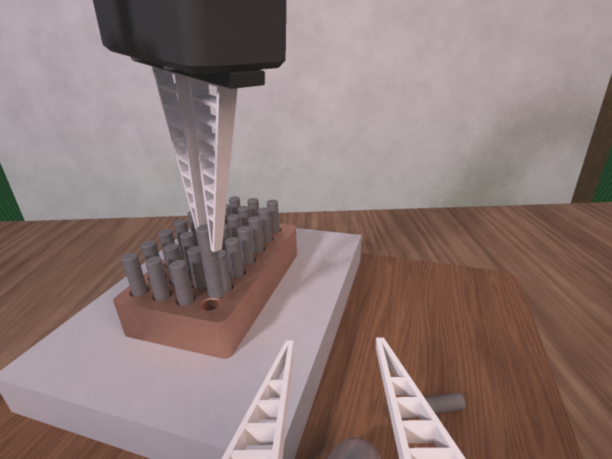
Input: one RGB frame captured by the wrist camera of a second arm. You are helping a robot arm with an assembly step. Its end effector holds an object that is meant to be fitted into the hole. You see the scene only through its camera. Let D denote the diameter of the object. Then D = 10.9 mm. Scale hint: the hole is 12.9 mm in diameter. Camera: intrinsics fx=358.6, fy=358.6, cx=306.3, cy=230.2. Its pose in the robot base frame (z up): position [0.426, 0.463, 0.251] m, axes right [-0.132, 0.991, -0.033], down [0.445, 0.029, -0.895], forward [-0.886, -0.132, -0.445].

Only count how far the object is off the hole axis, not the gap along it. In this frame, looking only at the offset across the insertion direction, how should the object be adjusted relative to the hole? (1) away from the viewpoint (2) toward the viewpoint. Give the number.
1
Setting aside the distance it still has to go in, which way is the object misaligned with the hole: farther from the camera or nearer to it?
Nearer
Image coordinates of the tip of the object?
(216, 294)
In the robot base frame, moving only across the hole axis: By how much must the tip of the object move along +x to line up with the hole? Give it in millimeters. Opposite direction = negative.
-2.5
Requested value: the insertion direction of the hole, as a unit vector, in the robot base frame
[0.00, 0.00, -1.00]
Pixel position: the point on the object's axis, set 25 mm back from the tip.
(211, 263)
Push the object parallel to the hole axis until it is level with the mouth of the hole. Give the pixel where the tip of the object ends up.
(218, 306)
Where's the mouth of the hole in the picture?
(210, 303)
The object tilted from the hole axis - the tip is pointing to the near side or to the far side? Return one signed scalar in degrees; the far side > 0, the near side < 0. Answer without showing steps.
0
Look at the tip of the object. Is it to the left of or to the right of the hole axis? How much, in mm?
5.3 mm right
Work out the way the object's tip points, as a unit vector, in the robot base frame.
[0.00, 0.00, -1.00]
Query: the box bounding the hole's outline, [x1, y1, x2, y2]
[201, 298, 219, 309]
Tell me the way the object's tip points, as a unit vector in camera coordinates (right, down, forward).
[0.03, 0.89, 0.45]
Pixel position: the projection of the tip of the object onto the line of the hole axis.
(208, 291)
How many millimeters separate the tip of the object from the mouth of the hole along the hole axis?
10.3 mm
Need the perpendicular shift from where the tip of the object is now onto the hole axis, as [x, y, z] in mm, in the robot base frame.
[-2.5, -7.2, 0.0]
